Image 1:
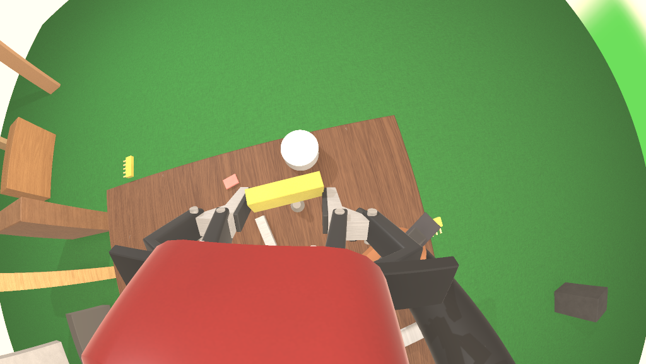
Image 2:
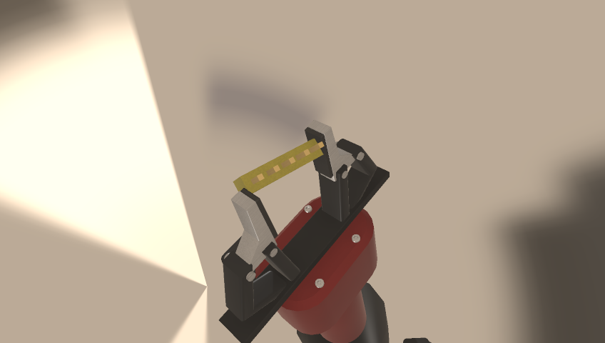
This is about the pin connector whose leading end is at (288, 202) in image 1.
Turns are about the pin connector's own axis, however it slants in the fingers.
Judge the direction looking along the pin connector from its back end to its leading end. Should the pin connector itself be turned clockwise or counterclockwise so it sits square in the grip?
clockwise
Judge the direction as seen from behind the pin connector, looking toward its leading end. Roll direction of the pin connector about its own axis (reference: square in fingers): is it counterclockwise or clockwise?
counterclockwise
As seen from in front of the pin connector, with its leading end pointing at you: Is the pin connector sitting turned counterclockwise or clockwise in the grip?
clockwise
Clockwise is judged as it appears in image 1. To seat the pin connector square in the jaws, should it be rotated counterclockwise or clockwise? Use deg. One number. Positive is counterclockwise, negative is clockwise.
-15.0
